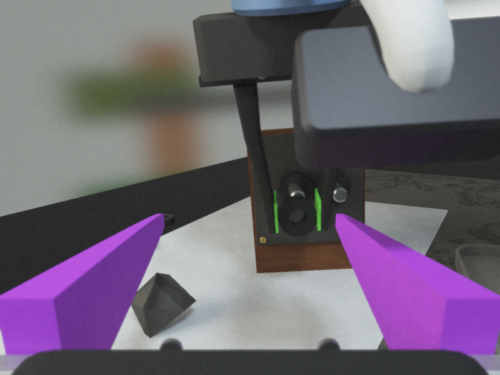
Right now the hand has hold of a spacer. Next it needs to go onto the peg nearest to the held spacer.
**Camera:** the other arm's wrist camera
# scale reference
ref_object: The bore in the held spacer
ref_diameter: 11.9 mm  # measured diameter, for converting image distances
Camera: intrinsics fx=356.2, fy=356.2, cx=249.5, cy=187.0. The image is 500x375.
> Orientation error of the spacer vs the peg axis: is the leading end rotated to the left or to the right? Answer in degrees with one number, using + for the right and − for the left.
-5

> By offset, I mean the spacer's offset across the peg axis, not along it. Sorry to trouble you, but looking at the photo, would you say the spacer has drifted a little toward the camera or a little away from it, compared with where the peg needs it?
away
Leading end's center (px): (295, 213)
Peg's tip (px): (298, 198)
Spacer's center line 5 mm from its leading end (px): (296, 216)
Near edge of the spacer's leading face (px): (290, 196)

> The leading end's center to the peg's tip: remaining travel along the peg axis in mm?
Hard to tell at this size: probably 5 to 32 mm. A closer look would settle it.
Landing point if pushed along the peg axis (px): (294, 208)
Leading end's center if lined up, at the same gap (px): (299, 203)
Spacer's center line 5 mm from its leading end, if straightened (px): (296, 216)
